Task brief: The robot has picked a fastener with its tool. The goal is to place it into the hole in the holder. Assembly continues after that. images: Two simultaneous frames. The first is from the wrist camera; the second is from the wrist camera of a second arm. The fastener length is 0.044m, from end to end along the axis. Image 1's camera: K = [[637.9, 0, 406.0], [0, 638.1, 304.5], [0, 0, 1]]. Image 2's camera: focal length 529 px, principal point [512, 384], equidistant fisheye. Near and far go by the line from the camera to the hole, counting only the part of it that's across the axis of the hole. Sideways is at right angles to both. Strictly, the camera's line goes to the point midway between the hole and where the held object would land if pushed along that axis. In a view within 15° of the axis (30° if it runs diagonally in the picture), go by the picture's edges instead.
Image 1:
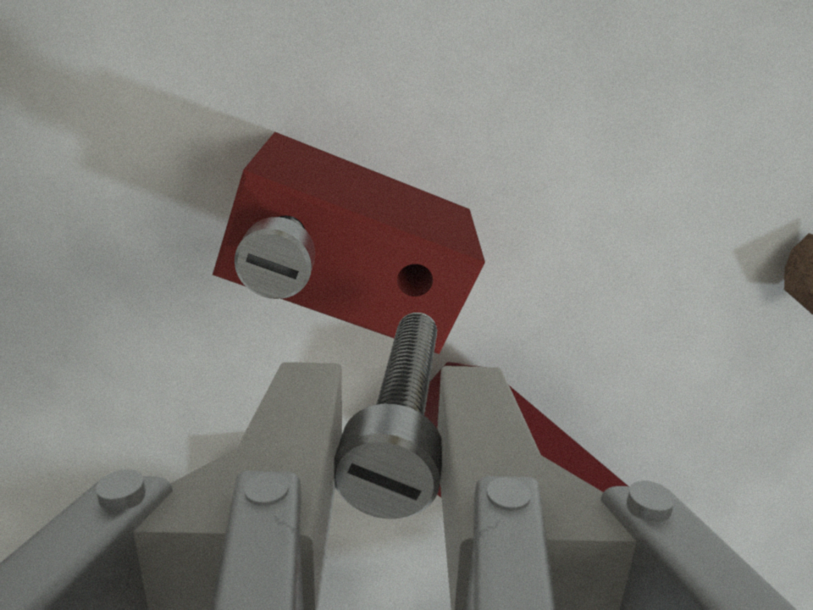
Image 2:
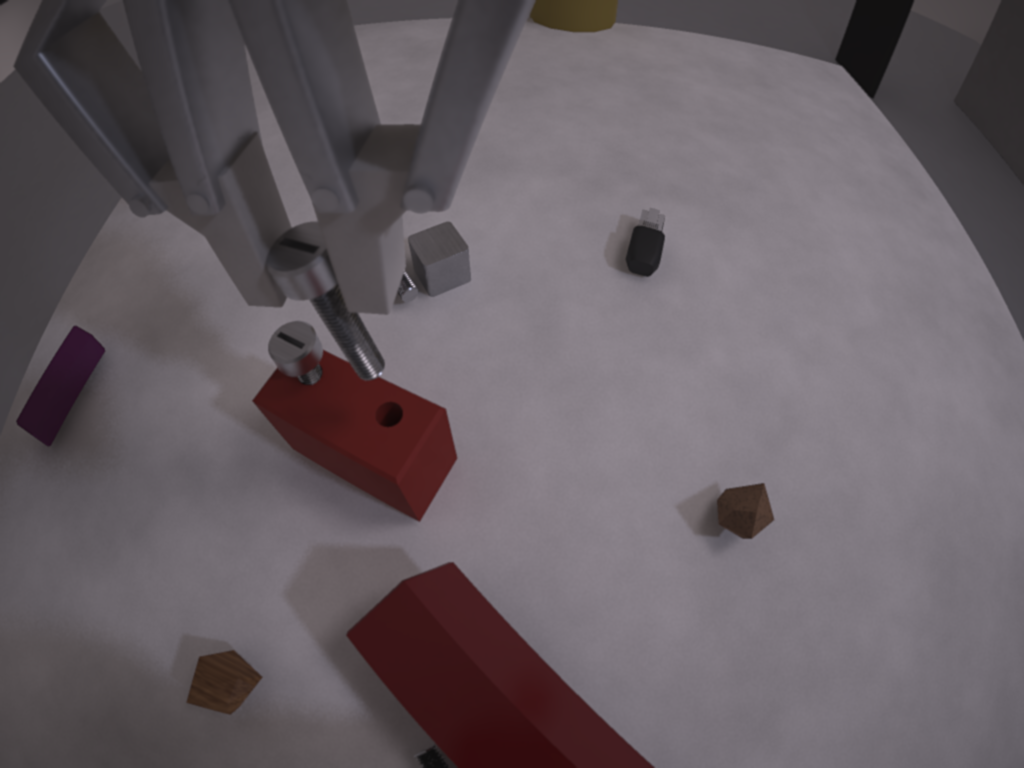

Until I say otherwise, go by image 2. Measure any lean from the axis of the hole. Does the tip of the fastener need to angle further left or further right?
Further left
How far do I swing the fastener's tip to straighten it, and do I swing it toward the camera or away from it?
4°, away from the camera
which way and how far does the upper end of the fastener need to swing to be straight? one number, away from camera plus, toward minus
-4°
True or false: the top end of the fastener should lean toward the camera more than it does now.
True
